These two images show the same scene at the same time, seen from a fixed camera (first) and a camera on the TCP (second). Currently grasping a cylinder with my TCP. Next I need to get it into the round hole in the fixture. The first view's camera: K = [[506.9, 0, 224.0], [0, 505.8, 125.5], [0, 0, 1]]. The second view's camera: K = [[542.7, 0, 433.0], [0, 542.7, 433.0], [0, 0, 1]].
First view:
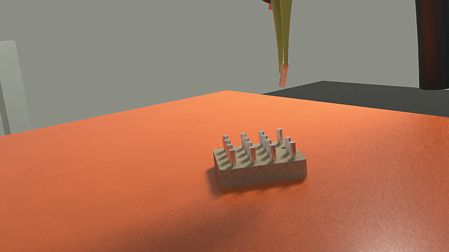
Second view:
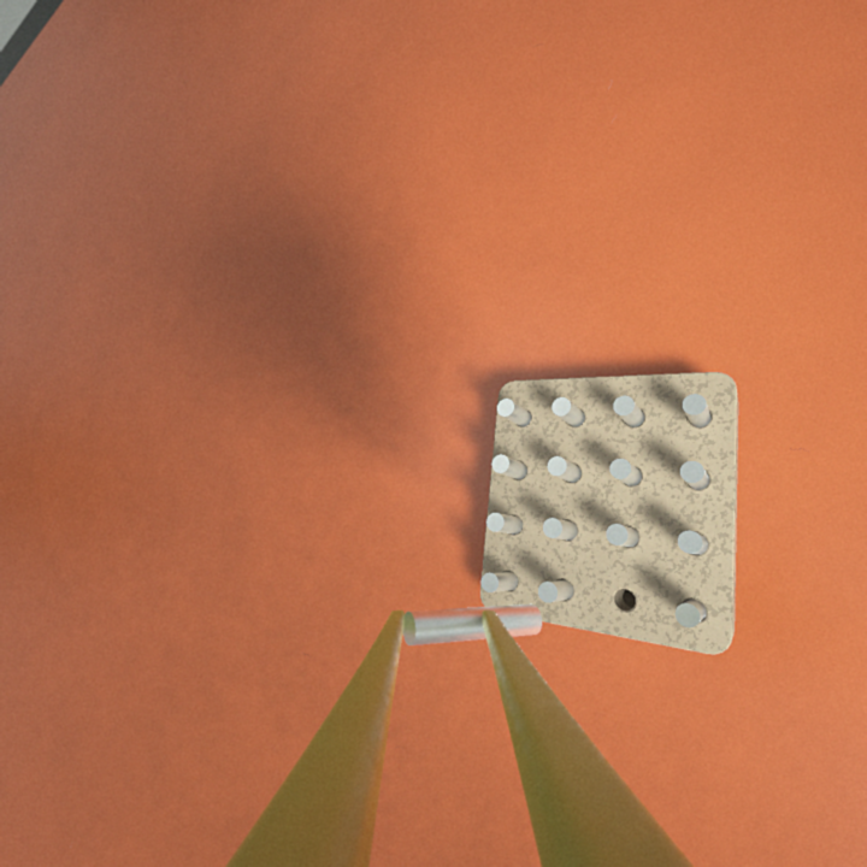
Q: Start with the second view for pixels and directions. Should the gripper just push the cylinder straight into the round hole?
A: Not yet. Swing the cylinder's tail end 33 deg right, pivoting on its leading end. Move the cylinder 7 mm right. Then push it straight in.
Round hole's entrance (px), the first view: (284, 147)
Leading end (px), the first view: (281, 85)
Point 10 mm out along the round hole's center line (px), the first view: (283, 139)
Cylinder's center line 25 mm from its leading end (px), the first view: (284, 68)
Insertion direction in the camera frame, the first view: [0.10, 0.97, 0.22]
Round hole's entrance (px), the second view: (624, 599)
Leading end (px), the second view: (532, 619)
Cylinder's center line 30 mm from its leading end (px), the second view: (422, 627)
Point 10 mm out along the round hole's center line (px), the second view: (618, 601)
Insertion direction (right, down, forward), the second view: [0.50, 0.20, 0.84]
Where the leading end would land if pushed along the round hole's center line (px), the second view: (605, 600)
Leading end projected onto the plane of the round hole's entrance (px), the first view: (286, 148)
